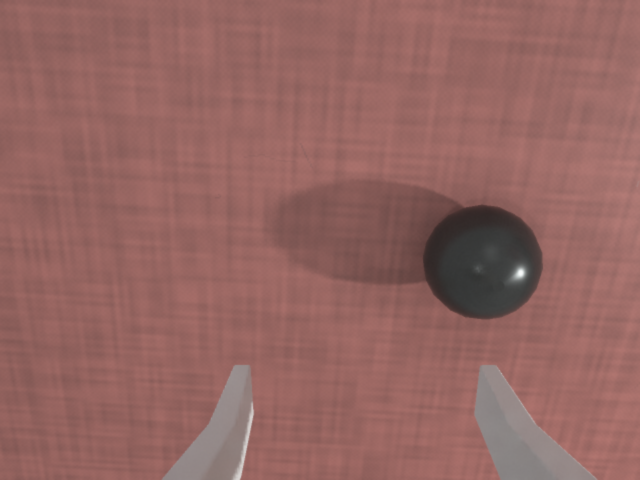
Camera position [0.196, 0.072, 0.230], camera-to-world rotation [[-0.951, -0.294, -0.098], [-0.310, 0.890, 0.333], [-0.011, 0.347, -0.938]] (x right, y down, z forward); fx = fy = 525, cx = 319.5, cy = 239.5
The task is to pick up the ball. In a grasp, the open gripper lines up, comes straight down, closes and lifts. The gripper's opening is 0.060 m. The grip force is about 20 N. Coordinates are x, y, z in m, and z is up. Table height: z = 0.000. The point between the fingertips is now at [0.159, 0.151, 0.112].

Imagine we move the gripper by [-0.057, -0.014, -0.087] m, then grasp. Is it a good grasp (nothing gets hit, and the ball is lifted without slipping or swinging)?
Yes.

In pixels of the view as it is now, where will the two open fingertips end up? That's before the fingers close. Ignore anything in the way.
[417, 275] and [559, 275]

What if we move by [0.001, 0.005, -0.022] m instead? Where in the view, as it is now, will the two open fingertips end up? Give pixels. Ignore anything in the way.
[252, 357] and [447, 357]

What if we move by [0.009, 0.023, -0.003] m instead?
[201, 441] and [411, 442]

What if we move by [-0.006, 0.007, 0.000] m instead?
[266, 416] and [486, 416]

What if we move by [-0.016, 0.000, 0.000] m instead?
[310, 406] and [532, 407]

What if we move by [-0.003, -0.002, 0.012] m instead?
[260, 416] and [504, 417]
